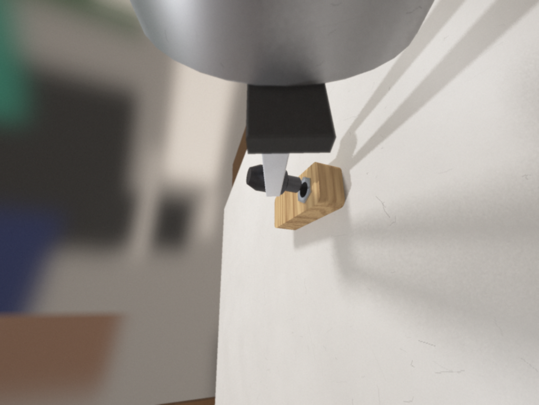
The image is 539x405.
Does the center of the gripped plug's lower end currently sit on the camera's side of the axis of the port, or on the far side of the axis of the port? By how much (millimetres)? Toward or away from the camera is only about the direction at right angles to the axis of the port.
camera's side, 4 mm
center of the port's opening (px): (303, 189)
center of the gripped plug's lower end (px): (299, 185)
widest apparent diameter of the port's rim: 16 px
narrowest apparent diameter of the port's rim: 7 px
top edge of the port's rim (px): (305, 181)
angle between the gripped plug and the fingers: 69°
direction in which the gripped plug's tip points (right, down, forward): [0.93, 0.15, 0.33]
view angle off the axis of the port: 63°
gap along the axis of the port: 7 mm
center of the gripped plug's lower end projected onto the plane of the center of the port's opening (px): (306, 186)
